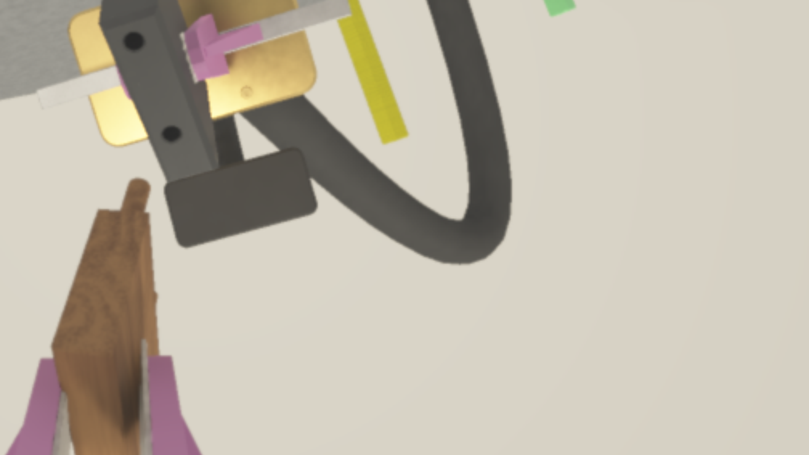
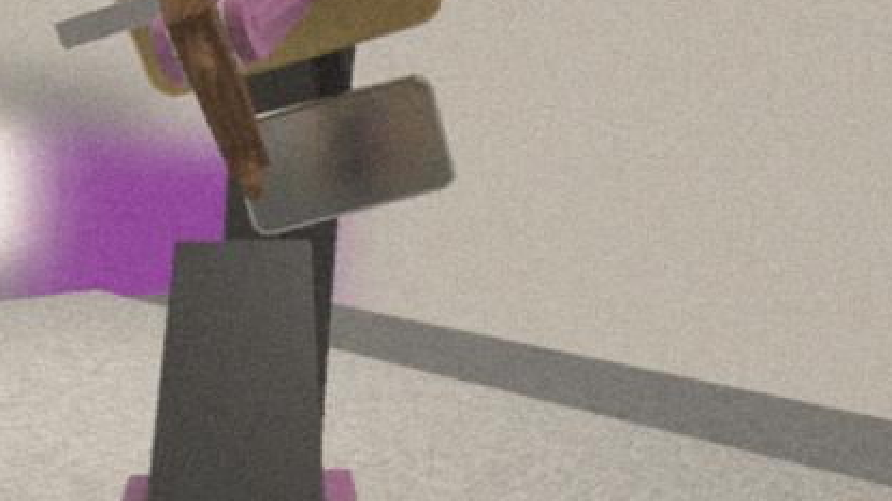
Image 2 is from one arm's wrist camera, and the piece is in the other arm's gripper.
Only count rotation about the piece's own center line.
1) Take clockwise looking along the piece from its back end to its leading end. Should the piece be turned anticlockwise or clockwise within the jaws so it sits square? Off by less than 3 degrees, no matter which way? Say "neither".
clockwise

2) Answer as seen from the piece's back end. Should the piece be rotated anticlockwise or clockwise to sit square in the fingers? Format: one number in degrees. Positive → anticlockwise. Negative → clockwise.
-5.2

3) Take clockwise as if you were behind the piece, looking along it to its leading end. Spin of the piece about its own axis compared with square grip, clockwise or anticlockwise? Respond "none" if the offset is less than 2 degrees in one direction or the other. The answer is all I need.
anticlockwise
